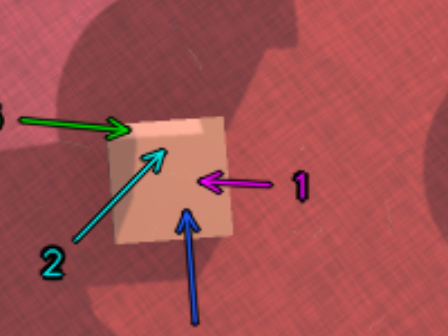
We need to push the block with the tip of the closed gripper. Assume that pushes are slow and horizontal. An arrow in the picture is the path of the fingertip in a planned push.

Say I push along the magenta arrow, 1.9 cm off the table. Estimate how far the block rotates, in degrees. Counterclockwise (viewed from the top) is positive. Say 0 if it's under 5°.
0
